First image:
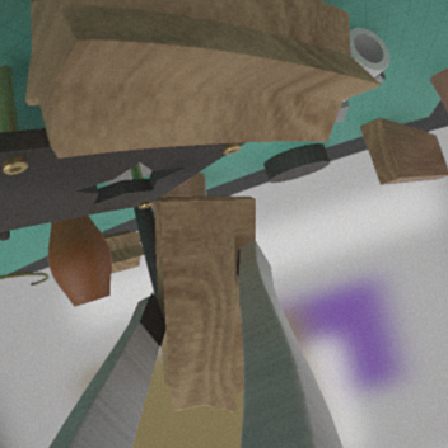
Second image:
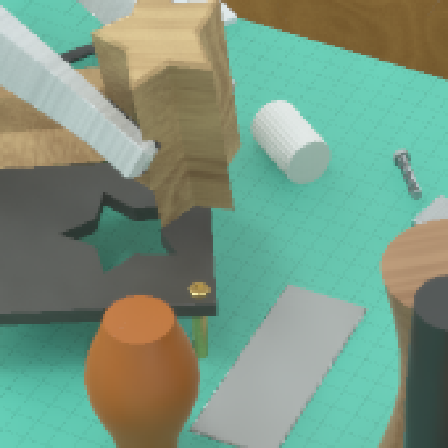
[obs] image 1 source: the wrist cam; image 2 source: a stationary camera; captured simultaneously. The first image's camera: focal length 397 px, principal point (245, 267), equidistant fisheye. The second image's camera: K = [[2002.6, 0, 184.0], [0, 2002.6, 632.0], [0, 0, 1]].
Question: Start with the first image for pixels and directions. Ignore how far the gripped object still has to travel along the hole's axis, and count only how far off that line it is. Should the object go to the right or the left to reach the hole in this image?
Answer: The left
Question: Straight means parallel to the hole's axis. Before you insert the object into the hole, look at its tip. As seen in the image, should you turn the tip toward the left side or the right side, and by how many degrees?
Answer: The left side, 15 degrees
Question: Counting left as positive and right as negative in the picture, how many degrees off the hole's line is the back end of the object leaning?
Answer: 15°
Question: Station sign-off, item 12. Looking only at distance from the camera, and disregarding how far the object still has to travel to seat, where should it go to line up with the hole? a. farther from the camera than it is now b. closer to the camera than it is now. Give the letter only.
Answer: b
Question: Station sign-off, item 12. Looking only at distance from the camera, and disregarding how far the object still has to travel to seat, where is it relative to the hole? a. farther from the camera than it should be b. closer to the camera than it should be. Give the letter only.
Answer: a
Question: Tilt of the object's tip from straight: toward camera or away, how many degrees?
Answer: Toward, 13°
